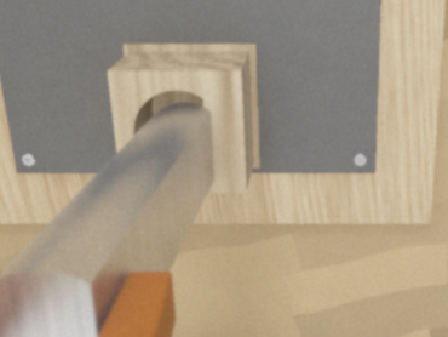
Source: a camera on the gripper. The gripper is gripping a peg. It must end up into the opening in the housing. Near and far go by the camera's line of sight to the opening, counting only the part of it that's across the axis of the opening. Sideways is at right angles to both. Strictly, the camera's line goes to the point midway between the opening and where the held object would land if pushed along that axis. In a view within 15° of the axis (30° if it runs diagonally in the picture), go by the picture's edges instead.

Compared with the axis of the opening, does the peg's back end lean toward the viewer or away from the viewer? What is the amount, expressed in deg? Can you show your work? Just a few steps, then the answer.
If it were straight, the peg would be seen about 23° from end-on
It's seen about 22° from end-on
Its back end leans 23 - 22 = 1° toward the viewer, so its tip points away from the viewer
Final answer: Toward, 1 deg
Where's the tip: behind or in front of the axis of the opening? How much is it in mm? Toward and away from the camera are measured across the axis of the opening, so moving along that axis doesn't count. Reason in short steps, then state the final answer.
Tip at (187, 145), opening at (179, 134)
Gap along the axis ≈ 0.9 mm
Pushed straight in, it lands at (188, 144)
Its miss has a component of 5.4 px away from the viewer
Scale that way ≈ 3.14 px/mm
Offset = 5.4 / 3.14 = 1.7 mm
Final answer: Behind, 1.7 mm
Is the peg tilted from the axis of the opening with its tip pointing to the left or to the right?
Right
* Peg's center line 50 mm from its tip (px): (141, 212)
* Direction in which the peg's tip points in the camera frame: [0.03, -0.33, 0.94]
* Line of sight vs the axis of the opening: 22 deg
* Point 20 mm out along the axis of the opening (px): (165, 158)
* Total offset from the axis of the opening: 4.1 mm
